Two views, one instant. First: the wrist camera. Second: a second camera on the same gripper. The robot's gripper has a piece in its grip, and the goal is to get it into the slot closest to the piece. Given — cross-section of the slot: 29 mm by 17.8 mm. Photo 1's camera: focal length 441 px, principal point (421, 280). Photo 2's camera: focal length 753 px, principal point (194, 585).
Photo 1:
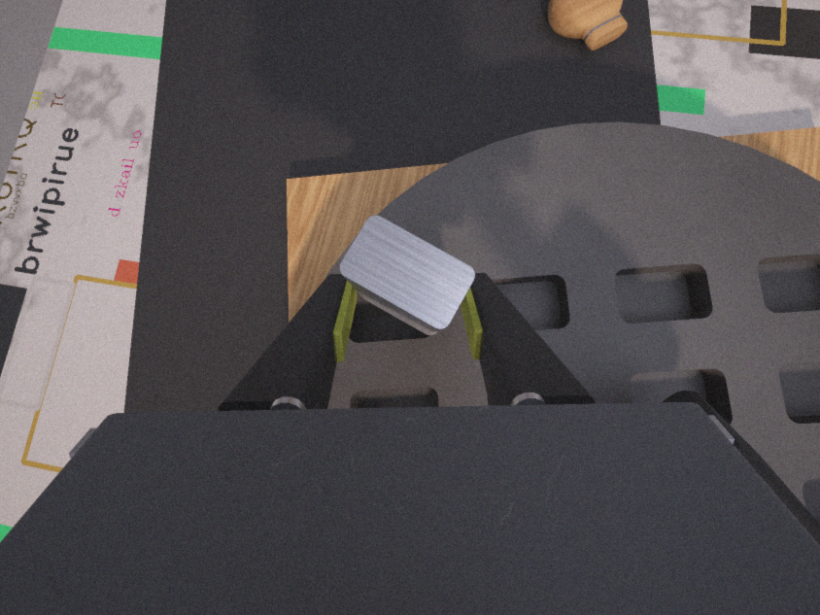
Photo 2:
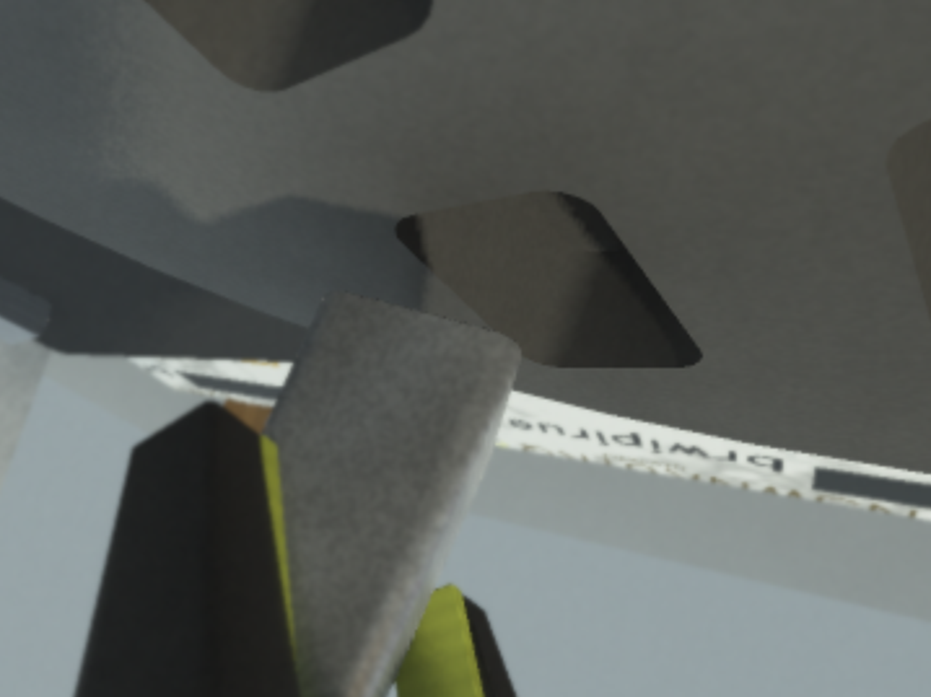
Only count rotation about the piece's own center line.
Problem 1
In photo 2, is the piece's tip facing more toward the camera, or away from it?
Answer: away
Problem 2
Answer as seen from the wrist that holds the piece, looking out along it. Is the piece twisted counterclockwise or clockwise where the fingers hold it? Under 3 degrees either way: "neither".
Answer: clockwise
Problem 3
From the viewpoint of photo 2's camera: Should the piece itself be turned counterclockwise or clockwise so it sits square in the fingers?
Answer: counterclockwise
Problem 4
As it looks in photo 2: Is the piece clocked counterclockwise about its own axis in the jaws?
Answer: no
